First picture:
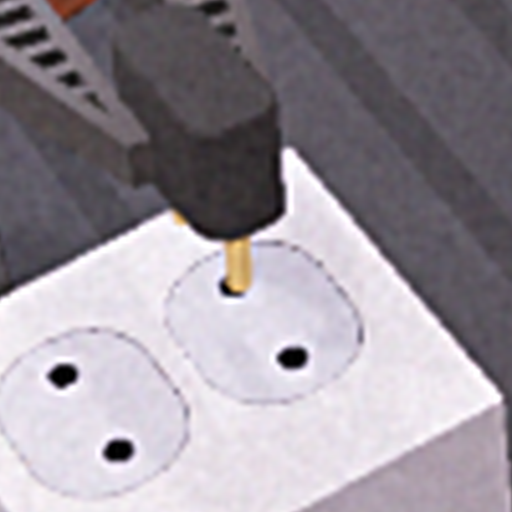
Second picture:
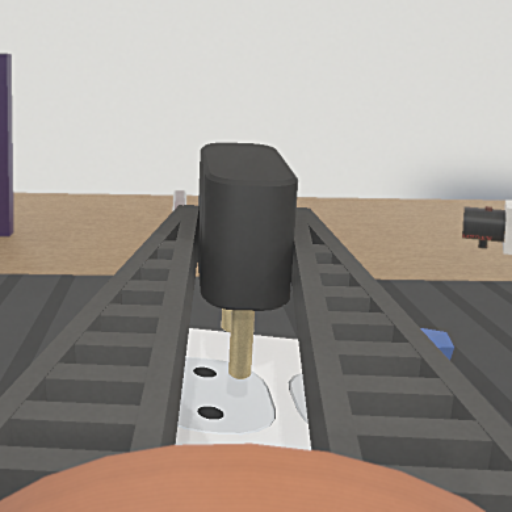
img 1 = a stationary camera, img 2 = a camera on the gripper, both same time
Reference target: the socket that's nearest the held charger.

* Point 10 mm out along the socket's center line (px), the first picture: (257, 283)
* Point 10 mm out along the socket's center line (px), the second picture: (213, 347)
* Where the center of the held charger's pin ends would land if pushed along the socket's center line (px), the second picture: (227, 410)
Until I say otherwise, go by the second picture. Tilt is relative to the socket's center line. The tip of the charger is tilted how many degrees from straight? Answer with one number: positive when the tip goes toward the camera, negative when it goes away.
-6°
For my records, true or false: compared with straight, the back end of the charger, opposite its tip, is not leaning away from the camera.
True
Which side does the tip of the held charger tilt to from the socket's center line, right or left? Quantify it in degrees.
Right, 4 deg
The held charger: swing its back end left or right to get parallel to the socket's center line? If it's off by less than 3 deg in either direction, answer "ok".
Right
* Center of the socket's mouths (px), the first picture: (263, 321)
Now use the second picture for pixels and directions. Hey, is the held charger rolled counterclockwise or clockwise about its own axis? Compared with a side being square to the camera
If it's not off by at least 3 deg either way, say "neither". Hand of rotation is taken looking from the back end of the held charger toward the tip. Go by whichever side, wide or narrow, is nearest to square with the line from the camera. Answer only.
Counterclockwise
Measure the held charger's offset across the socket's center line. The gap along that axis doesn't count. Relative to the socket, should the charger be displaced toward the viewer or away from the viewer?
Away from the viewer
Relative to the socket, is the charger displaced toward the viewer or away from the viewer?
Toward the viewer
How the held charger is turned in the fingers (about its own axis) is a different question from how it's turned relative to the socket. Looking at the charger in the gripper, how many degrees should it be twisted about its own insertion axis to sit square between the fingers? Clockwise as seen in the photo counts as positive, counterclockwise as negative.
6°
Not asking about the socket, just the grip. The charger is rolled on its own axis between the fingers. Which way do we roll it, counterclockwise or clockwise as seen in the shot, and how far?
Clockwise, 6°
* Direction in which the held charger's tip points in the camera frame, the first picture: [0.11, 0.73, 0.67]
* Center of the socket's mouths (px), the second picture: (207, 391)
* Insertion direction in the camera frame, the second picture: [-0.12, 0.99, 0.12]
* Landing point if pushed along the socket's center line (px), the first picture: (221, 301)
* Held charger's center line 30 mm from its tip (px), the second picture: (242, 209)
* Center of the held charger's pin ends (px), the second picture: (235, 350)
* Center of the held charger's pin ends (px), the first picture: (213, 252)
